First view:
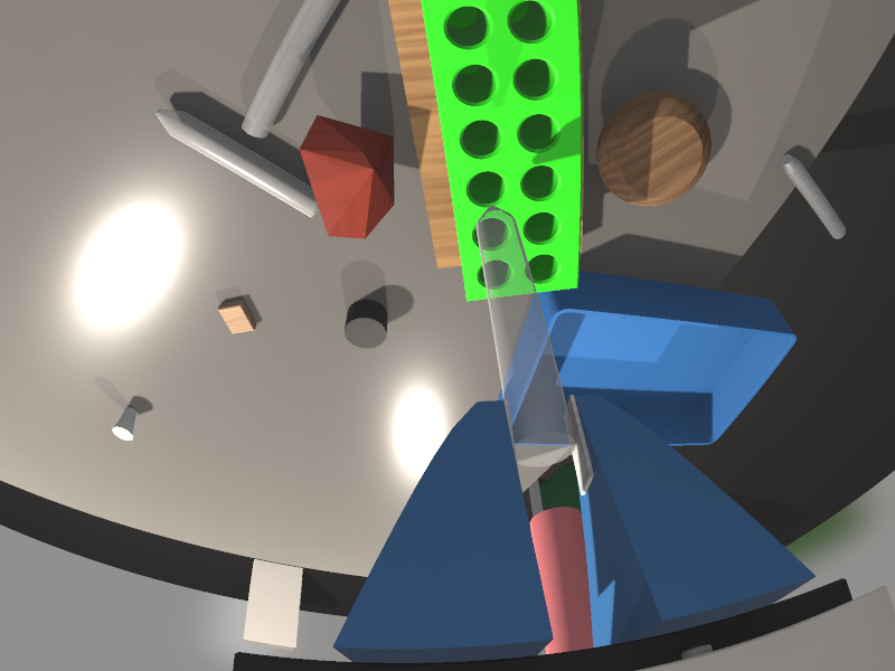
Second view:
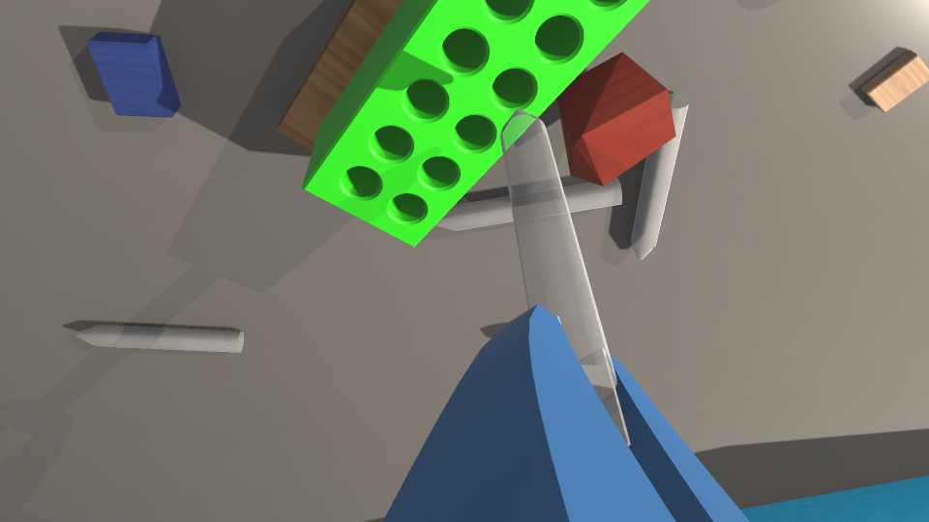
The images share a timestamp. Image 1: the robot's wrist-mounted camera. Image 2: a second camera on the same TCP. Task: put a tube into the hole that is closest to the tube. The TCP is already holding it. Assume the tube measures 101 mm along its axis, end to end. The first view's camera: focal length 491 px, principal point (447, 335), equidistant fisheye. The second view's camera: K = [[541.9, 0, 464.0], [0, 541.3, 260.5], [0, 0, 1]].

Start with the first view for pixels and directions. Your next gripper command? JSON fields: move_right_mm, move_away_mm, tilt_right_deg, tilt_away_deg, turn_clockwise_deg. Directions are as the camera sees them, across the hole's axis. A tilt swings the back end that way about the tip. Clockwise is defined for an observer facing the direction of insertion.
{"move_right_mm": 0.0, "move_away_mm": 0.0, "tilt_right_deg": 0, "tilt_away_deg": 0, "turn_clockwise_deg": 0}
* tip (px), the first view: (492, 209)
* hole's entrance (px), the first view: (487, 189)
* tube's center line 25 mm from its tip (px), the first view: (501, 247)
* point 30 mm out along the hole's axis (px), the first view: (496, 228)
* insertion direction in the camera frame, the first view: [-0.04, -0.69, 0.72]
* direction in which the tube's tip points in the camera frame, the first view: [-0.04, -0.69, 0.72]
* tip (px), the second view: (518, 114)
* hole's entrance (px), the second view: (513, 90)
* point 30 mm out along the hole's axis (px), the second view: (523, 136)
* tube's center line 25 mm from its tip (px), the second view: (528, 157)
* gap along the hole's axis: 17 mm
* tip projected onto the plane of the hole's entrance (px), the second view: (513, 90)
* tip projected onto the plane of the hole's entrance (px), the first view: (487, 189)
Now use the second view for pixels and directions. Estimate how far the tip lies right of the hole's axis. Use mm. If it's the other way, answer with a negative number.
0
